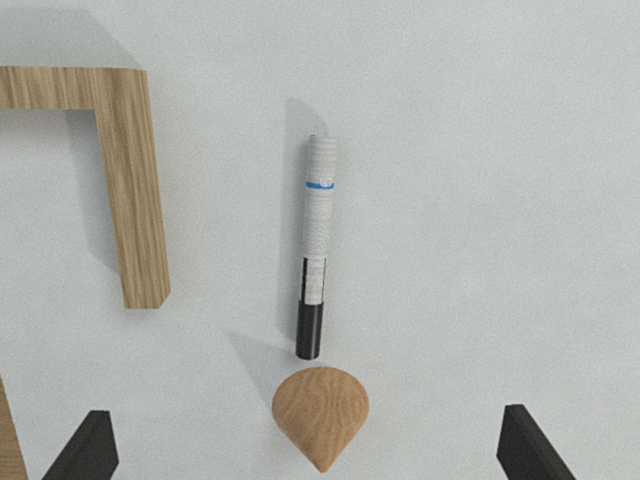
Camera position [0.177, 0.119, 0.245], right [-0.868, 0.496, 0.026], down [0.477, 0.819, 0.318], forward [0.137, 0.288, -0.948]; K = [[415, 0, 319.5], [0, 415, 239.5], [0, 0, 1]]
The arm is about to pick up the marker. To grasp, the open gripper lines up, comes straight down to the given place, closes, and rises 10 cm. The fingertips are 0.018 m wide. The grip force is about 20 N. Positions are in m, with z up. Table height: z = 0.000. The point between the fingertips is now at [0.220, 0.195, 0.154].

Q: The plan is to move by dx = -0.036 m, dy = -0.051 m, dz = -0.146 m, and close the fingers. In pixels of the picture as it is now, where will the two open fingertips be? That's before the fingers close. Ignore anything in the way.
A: [224, 148] and [412, 148]

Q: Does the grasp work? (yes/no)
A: yes

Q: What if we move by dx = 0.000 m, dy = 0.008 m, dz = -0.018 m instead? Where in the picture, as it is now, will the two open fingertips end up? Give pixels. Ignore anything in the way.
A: [157, 410] and [484, 405]

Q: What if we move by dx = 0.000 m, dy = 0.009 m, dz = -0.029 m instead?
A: [169, 390] and [473, 386]
